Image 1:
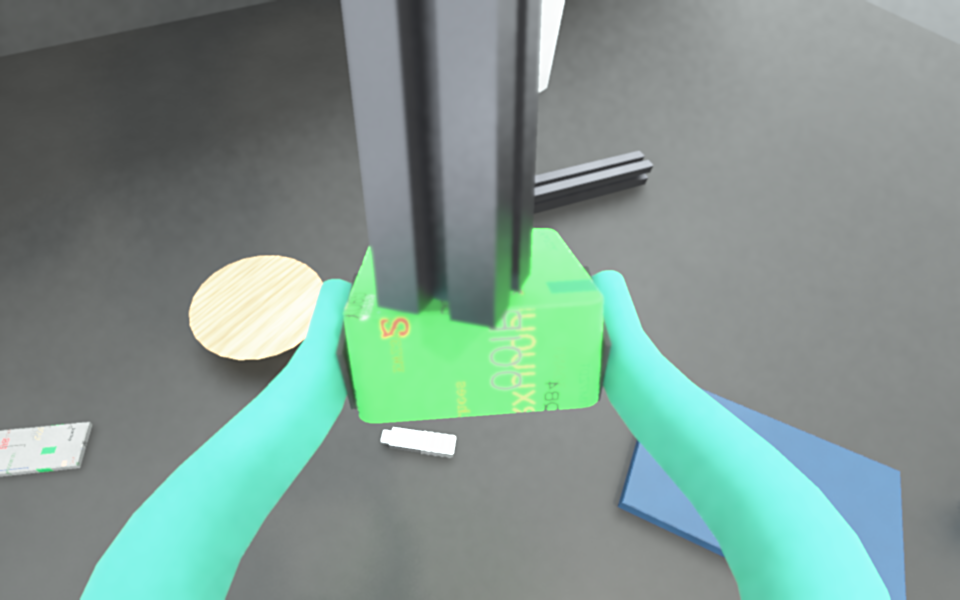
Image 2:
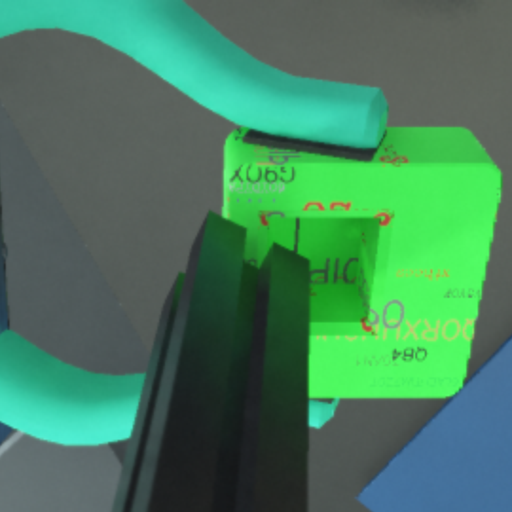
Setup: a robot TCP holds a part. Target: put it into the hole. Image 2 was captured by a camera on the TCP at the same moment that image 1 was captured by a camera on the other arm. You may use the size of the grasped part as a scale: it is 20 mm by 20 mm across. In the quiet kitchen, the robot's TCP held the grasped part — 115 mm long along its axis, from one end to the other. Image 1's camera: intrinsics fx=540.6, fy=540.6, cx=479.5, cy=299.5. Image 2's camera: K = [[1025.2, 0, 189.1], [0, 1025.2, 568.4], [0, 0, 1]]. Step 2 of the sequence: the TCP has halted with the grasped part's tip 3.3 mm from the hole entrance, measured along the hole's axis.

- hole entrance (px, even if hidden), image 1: (456, 275)
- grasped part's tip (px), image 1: (458, 289)
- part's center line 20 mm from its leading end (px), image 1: (454, 173)
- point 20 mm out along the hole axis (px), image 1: (450, 173)
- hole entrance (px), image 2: (321, 275)
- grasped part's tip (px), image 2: (235, 282)
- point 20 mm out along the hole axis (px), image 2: (333, 324)
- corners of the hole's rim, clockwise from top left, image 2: (269, 221), (382, 221), (369, 326), (263, 326)
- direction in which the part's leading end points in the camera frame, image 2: [0.09, -0.65, 0.76]
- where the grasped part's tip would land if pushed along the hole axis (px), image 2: (234, 275)
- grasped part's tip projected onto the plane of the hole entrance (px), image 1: (459, 307)

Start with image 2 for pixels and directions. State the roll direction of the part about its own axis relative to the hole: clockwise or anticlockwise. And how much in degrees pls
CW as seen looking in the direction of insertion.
24° clockwise

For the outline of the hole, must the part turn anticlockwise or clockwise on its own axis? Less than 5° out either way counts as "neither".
anticlockwise

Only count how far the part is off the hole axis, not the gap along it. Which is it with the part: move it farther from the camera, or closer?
Move it farther from the camera, 4 mm.

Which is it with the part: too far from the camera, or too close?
Too close to the camera, 4 mm.

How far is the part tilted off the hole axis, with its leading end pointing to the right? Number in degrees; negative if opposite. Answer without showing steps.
6
